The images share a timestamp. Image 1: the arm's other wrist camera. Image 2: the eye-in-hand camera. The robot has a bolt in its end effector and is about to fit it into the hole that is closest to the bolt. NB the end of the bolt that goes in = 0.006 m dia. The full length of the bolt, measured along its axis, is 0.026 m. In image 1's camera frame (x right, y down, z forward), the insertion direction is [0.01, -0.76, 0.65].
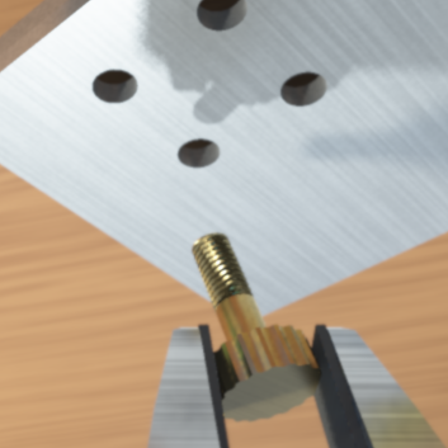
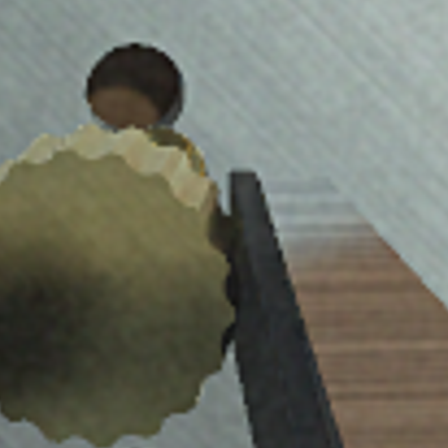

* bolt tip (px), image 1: [209, 244]
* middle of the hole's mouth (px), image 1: [198, 153]
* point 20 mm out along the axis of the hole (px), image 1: [209, 249]
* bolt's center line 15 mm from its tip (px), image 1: [243, 327]
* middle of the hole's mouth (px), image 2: [135, 93]
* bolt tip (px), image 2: [160, 173]
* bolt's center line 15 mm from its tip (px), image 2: [119, 239]
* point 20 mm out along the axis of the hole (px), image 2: [159, 152]
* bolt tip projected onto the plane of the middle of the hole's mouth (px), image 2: [136, 110]
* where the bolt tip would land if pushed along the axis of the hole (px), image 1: [199, 148]
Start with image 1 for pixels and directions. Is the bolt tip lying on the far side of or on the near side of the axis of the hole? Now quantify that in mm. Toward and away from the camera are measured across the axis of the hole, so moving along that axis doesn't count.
1.2 mm to the near side
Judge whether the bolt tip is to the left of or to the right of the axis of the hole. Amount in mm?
0.2 mm right
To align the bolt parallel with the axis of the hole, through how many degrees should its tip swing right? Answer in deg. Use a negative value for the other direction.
13.0
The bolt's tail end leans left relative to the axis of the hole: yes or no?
no
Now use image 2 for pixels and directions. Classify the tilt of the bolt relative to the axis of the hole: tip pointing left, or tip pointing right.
right
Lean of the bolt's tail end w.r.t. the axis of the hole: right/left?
left
